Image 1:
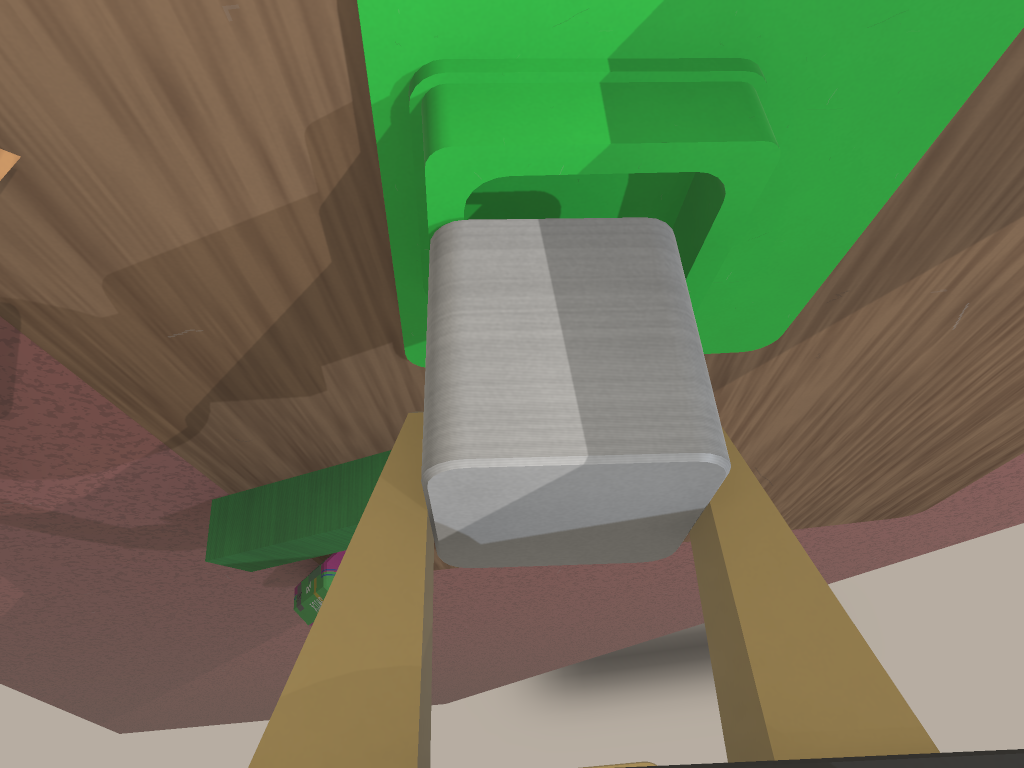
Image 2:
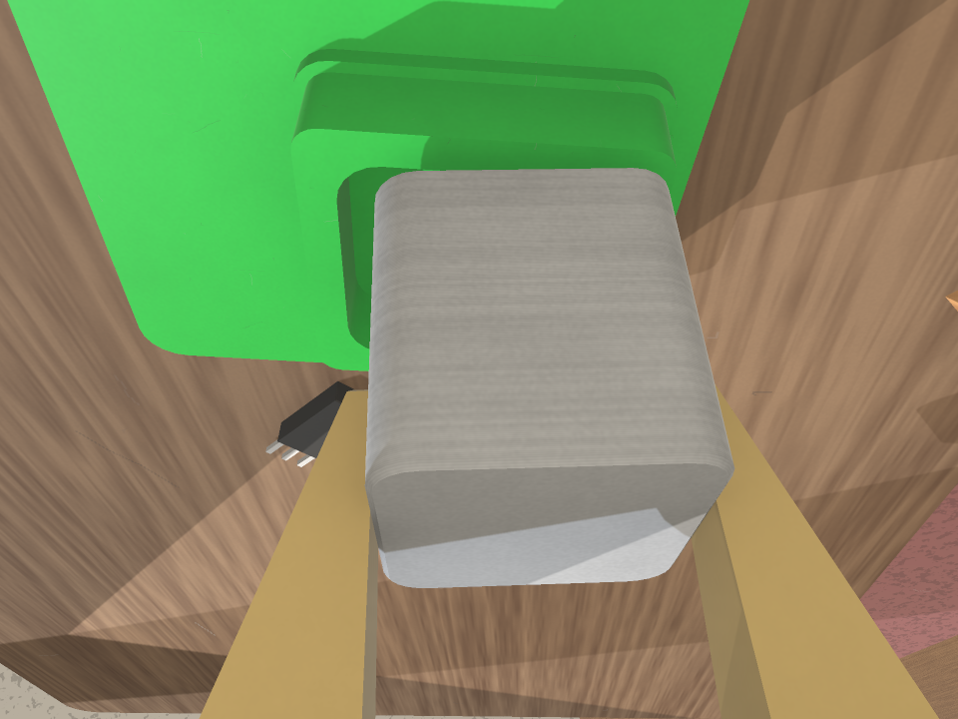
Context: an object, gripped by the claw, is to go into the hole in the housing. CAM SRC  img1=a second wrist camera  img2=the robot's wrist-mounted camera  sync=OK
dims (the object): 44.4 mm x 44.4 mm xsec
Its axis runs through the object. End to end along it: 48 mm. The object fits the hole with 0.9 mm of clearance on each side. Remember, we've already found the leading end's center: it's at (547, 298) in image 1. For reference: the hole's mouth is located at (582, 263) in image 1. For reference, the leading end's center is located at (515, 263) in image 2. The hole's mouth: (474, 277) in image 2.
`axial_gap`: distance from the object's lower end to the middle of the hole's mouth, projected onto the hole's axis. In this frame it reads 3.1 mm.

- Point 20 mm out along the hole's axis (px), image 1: (598, 350)
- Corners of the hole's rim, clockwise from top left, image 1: (464, 177), (738, 170), (664, 323), (462, 333)
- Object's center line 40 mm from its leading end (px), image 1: (563, 480)
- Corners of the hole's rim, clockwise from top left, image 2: (333, 163), (632, 182), (582, 364), (350, 351)
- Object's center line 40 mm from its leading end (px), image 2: (535, 483)
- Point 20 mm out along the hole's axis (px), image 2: (471, 367)
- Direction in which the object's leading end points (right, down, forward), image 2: [-0.04, -0.84, 0.55]
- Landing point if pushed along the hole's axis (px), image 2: (515, 250)
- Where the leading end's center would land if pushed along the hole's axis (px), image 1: (545, 286)

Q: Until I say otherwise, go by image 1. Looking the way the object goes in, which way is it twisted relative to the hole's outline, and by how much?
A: Counterclockwise, 2°

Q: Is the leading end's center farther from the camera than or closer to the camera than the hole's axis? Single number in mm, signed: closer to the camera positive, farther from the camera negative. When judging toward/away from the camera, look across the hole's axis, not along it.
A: -5.3

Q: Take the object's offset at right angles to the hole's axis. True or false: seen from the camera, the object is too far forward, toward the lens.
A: False

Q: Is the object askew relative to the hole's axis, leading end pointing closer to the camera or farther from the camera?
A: Farther

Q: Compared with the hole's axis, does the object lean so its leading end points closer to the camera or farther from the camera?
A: Farther

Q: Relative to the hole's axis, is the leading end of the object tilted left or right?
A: Right

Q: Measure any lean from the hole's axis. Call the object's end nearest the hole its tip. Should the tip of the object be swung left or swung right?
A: It should be swung left.
